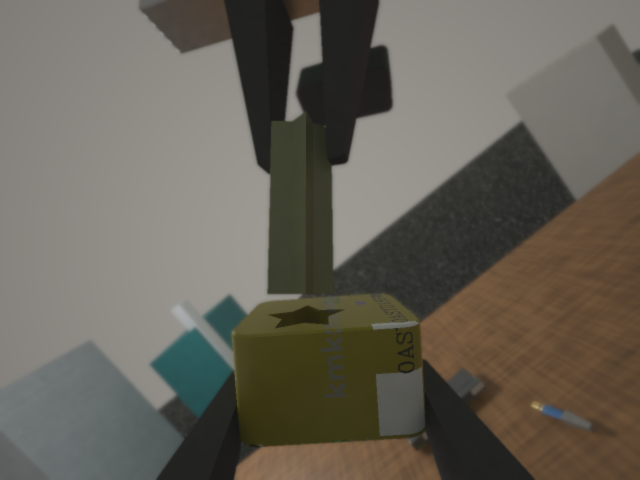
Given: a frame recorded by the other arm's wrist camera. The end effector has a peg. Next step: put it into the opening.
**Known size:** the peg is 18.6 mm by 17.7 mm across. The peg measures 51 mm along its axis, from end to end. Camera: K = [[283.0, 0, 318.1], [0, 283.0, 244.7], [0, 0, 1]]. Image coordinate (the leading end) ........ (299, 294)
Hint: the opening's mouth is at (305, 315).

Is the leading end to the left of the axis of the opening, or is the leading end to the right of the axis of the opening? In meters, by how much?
Left, 0.0012 m
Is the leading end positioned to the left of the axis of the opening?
Yes
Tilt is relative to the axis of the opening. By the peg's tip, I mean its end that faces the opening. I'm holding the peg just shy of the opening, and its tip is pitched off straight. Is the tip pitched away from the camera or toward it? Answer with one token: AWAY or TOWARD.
TOWARD
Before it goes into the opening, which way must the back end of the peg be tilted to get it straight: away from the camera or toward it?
The back end must be tilted 11° toward the camera.
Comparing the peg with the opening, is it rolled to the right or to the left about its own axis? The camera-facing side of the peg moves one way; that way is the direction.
Left
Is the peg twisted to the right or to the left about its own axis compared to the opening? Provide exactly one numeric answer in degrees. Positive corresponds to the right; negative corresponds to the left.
-23
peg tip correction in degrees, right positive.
4
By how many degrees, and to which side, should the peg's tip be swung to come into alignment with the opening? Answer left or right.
4 degrees, right
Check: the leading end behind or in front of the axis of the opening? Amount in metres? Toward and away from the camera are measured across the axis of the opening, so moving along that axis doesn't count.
Behind, 0.0014 m
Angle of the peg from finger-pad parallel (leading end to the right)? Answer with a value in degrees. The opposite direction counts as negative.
0
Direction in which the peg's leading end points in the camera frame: [0.01, 0.99, -0.17]
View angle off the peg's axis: 90°
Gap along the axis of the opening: 0.0059 m
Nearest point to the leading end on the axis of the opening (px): (303, 294)
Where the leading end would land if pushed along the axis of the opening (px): (301, 314)
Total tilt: 12°
